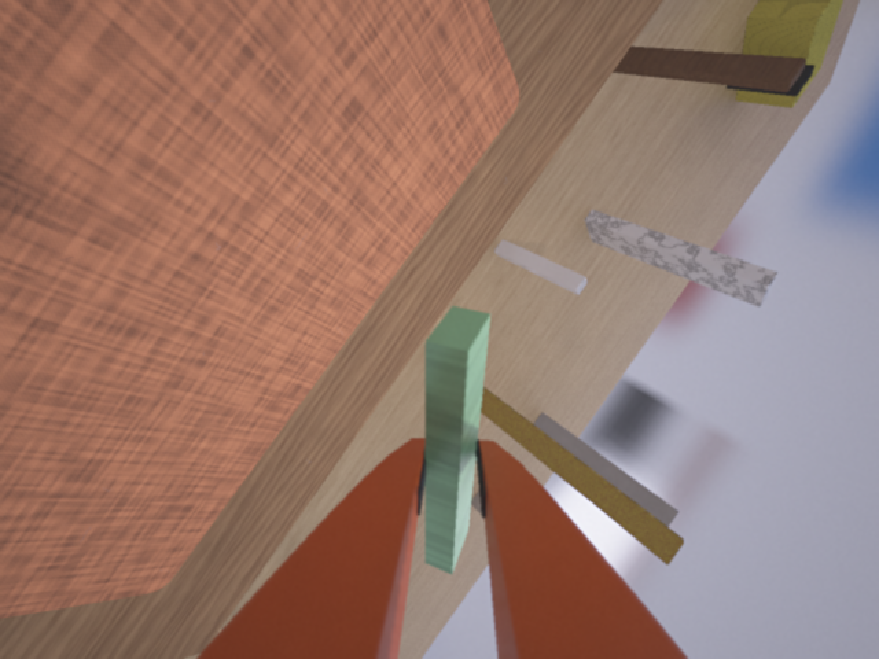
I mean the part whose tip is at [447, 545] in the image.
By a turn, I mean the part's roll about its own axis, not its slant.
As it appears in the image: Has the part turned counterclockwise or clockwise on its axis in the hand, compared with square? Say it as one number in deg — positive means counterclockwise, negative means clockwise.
-19

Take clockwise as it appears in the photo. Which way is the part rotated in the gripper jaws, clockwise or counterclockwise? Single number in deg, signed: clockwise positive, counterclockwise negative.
19
